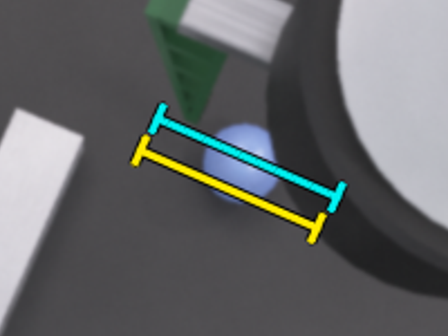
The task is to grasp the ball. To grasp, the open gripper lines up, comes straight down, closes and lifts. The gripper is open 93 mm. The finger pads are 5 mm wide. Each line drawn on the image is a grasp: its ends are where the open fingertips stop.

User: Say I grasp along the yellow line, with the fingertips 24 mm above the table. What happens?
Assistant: It slips out as the fingers close.
